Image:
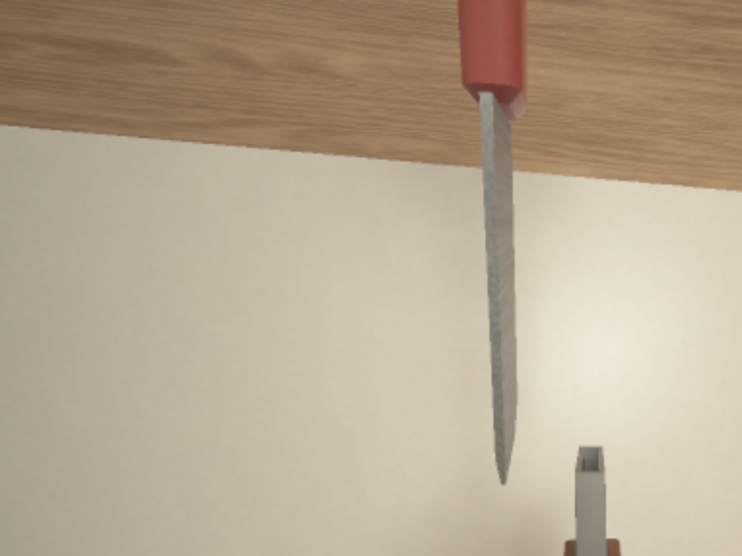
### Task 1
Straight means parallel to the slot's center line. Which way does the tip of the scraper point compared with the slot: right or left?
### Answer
Left
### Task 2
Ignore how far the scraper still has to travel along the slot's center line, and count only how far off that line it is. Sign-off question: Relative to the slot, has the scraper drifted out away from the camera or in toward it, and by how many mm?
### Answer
In toward the camera, 13.4 mm
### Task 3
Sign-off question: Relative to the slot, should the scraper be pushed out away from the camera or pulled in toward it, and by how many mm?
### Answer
Out away from the camera, 13.4 mm
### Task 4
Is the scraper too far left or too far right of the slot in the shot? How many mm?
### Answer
Left, 19.0 mm
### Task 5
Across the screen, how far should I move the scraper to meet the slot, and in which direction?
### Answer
19.0 mm to the right
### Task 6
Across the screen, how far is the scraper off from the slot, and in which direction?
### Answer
19.0 mm to the left
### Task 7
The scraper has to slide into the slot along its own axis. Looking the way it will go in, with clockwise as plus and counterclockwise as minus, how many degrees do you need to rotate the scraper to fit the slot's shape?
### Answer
+4°
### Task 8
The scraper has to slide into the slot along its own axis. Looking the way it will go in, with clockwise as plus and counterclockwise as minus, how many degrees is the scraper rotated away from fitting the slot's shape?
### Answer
-4°
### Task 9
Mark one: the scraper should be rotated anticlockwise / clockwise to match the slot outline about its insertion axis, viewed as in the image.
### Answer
clockwise
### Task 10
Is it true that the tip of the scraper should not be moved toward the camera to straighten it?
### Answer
No
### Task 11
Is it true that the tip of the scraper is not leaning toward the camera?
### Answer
Yes
